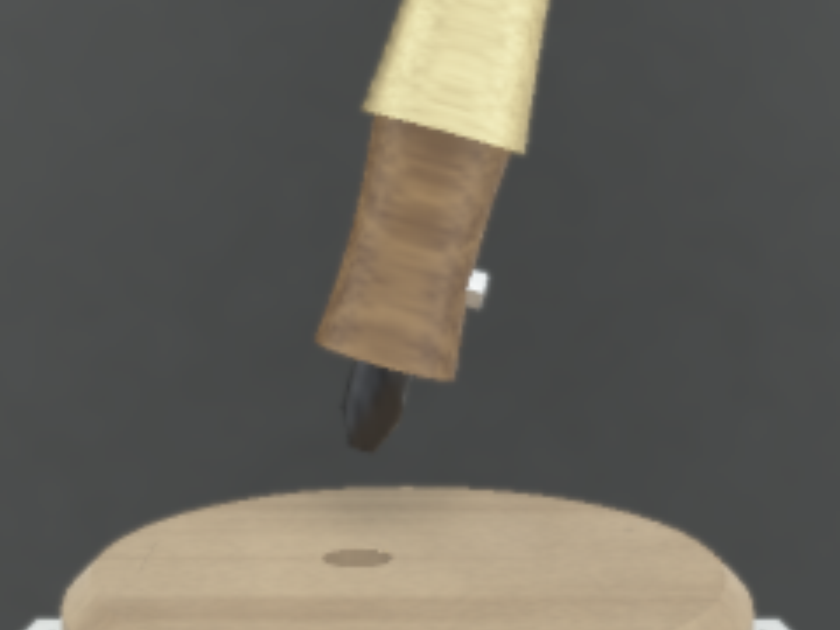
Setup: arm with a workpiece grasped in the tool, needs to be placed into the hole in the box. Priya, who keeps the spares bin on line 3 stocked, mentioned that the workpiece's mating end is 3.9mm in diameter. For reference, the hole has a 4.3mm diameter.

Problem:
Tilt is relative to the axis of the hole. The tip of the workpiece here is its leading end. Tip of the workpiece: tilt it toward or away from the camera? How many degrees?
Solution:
Away, 4°
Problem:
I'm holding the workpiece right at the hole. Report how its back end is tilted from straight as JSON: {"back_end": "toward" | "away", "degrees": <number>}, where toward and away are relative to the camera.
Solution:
{"back_end": "away", "degrees": 4}
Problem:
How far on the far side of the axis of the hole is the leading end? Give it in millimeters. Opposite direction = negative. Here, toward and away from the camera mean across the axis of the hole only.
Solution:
3
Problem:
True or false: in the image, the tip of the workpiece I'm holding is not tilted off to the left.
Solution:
False
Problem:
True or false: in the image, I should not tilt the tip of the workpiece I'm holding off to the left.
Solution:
True
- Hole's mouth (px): [357, 557]
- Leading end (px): [361, 448]
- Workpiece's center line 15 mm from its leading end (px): [421, 215]
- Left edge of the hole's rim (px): [322, 557]
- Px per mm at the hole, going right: 16.1
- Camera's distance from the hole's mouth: 12.9 cm
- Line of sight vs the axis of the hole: 75°
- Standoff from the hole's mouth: 6 mm
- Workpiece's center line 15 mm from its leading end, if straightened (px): [362, 208]
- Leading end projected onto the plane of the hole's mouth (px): [361, 545]
